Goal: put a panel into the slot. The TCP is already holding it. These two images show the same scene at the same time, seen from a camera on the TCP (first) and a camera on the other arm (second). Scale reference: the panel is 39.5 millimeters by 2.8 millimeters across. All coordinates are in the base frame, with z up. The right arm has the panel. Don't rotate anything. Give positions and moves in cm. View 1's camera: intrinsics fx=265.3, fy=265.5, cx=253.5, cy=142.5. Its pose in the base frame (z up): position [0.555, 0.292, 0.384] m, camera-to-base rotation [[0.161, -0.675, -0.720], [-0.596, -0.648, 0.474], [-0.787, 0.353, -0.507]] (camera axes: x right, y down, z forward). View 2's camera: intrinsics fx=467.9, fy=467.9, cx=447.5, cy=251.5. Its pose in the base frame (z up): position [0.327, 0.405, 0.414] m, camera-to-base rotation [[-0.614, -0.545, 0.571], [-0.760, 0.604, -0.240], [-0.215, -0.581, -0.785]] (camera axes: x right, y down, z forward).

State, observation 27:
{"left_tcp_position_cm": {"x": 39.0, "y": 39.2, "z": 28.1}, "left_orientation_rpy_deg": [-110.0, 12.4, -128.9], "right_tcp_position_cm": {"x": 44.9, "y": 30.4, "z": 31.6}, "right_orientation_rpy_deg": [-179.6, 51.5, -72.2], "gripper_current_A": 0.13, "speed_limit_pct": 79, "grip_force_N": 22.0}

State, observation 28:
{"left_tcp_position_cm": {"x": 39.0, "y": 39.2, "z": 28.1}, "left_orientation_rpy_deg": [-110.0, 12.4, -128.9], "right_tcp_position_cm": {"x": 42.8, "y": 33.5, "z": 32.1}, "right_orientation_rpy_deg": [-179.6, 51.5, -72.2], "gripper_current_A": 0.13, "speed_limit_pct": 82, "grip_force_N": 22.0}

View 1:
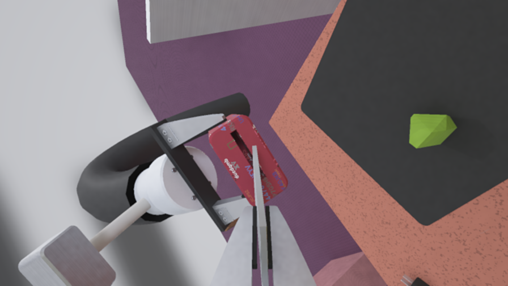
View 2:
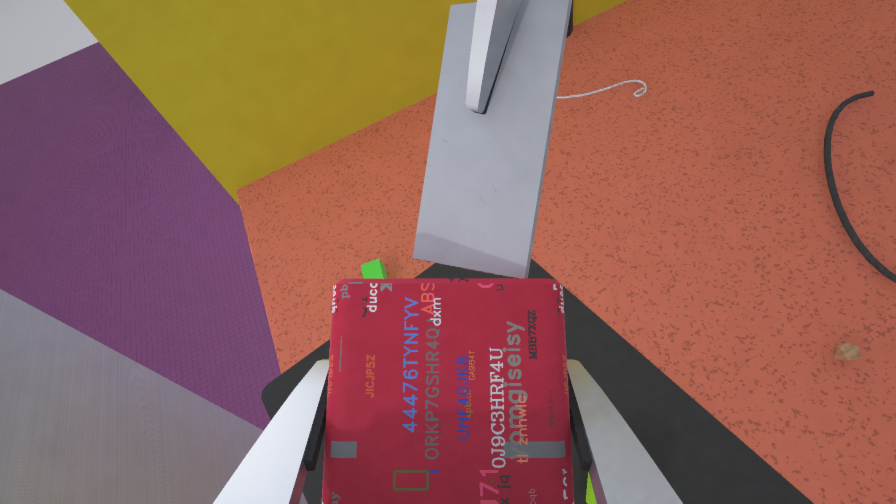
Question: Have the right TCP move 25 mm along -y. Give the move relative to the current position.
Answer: {"x": 0.0, "y": -2.5, "z": 0.0}
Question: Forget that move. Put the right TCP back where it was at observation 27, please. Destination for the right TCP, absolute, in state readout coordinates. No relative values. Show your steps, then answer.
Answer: Now at {"x": 42.8, "y": 33.5, "z": 32.1}
Move by {"x": 2.1, "y": -3.1, "z": -0.5}
x: 42.8 + 2.1 = 44.9
y: 33.5 - 3.1 = 30.4
z: 32.1 - 0.5 = 31.6
Answer: {"x": 44.9, "y": 30.4, "z": 31.6}
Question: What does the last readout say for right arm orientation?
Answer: [-179.6, 51.5, -72.2]
